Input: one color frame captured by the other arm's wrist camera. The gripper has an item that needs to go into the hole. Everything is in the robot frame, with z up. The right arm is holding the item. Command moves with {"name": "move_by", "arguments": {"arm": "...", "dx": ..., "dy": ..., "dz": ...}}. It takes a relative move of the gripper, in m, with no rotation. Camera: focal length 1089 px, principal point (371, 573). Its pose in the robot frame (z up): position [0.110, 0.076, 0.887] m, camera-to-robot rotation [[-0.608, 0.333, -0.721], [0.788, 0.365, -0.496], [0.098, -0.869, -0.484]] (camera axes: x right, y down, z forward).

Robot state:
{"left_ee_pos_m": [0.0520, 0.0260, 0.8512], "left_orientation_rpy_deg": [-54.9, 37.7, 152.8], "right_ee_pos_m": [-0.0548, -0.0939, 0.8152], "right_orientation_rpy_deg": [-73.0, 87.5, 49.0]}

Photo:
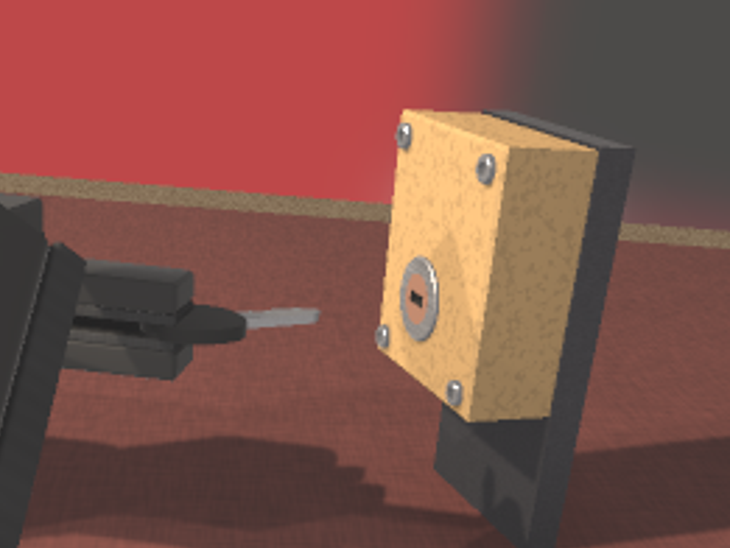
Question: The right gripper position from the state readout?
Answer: [-0.0548, -0.0939, 0.8152]
